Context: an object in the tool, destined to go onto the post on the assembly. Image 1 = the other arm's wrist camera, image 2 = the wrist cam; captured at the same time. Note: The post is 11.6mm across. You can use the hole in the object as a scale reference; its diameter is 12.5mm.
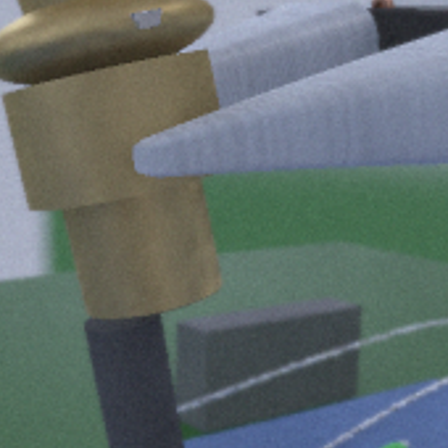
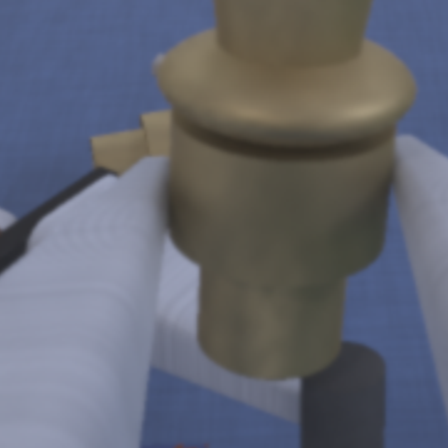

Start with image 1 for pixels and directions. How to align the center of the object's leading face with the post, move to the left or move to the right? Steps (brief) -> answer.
Leading end at (154, 298), post at (122, 317)
Gap along the axis ≈ 4.6 mm
Pushed straight on, it lands at (160, 329)
Its miss has a component of 35.5 px to the right
Scale that way ≈ 6.98 px/mm
Offset = 35.5 / 6.98 = 5.1 mm
=> left
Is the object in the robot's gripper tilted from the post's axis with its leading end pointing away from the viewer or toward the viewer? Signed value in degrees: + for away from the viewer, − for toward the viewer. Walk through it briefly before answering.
If it were straight, the object would be seen about 73° from end-on
It's seen about 77° from end-on
Its tail end leans 77 - 73 = 4° away from the viewer, so its leading end points toward the viewer
=> -4
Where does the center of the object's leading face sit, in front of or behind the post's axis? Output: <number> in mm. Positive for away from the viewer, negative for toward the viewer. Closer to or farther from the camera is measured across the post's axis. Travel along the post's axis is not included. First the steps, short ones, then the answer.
Image 1: leading end at (154, 298), post at (122, 317)
Image 2: leading end at (268, 337), post at (342, 365)
Let g be the gap along the axis, d the offset away from image 1's camera, and s the offset to the right in image 1
s ≈ 5.1 mm
In image 1 it looks 1.8 mm out along the axis: 0.95 g + 0.3 d - 0.01 s = 1.8
In image 2 it looks -9.8 mm across the axis (right is positive): 0.9 d - 0.44 s = -9.8
Solving: g = 4.6 mm, d = -8.4 mm
=> -8.4
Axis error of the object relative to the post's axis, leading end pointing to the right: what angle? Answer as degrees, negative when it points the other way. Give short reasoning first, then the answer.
Leading end at (154, 298)
30 mm back along its center line: (107, 83)
If it were straight, that would be at (116, 82)
The difference has a component of 9.1 px to the left
At about 7.65 px/mm, that's 9.1 / 7.65 = 1.2 mm
Its tail end leans asin(1.2 / 30) = 2° that way, so its leading end points to the right
=> 2
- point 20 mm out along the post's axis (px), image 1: (97, 186)
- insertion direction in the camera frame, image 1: [0.17, 0.91, 0.38]
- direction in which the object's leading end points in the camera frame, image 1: [0.21, 0.92, 0.32]
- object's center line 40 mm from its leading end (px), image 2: (288, 51)
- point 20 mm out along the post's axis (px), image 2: (343, 231)
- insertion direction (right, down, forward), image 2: [0.01, 0.95, 0.30]
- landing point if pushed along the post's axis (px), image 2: (269, 367)
